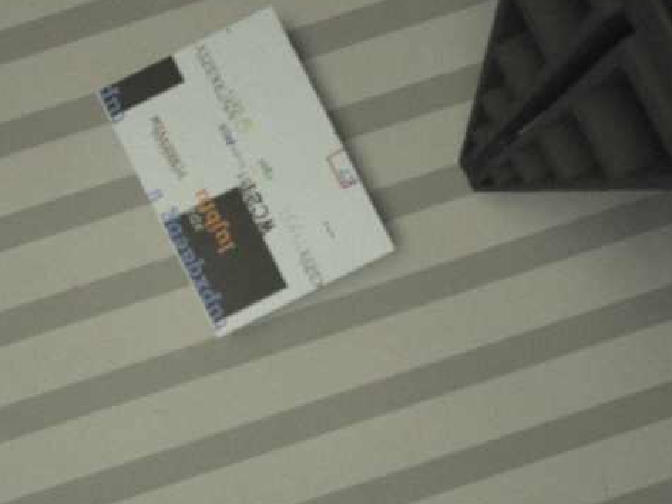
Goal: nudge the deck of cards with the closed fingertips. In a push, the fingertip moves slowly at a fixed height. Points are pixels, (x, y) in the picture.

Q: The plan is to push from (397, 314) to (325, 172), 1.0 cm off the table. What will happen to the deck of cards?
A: It slides, and turns counterclockwise by about 20° (seen from above).
